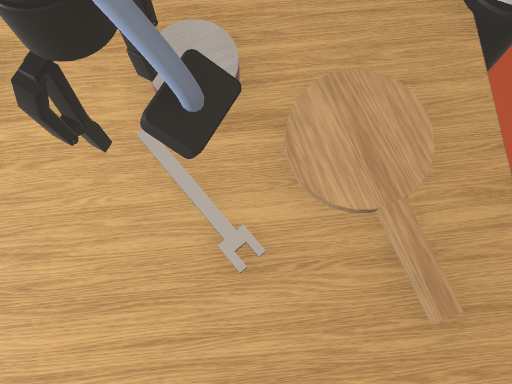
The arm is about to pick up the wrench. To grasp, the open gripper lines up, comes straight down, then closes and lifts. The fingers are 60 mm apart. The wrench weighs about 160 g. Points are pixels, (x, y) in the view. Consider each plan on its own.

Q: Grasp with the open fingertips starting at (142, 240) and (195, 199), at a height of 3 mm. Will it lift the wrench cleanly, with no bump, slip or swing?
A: No

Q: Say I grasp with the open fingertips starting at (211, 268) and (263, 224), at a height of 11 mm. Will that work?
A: No

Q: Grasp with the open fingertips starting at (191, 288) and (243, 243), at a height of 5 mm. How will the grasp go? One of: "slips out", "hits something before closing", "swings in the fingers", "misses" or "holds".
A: hits something before closing
